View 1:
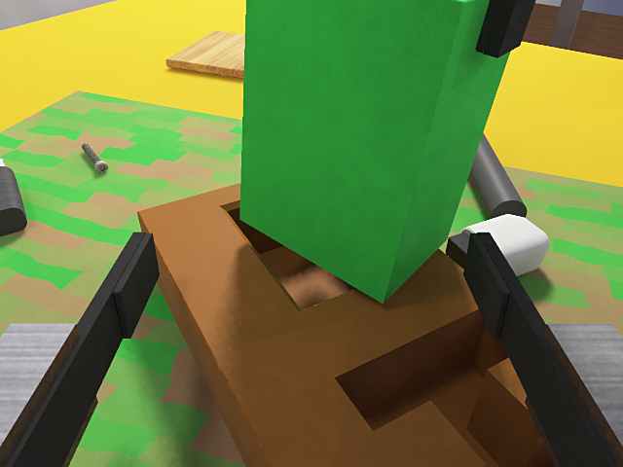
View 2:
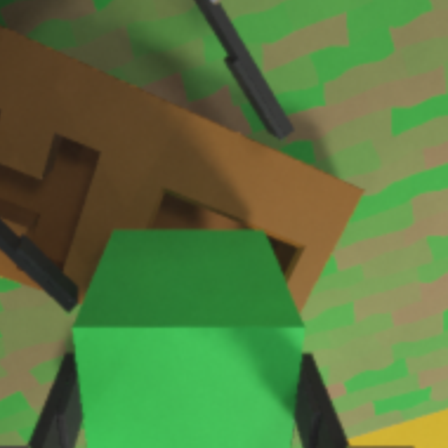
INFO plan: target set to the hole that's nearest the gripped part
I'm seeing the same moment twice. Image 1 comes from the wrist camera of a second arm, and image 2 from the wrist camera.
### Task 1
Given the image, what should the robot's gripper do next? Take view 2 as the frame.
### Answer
Swing the gripped part's tail end 5 degrees right and 2 degrees towards the camera, pivoting on its leading end. Turn it 23 degrees clockwise, as seen from its tail end. Shift the gripped part 10.6 mm right. Then guide it straight in.
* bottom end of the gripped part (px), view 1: (344, 230)
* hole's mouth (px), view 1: (315, 231)
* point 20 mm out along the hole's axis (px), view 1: (316, 184)
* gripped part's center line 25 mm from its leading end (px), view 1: (355, 168)
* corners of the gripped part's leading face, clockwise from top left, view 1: (239, 219), (315, 175), (446, 240), (382, 304)
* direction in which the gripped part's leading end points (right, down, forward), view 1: [-0.11, 0.79, 0.61]
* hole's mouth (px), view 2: (212, 272)
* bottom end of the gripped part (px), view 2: (188, 282)
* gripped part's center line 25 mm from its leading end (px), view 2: (188, 307)
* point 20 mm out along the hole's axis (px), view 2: (218, 287)
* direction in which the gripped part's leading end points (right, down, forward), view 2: [0.00, -0.49, 0.87]
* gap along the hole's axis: 3.7 mm
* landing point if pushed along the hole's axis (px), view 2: (187, 279)
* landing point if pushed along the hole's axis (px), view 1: (343, 238)
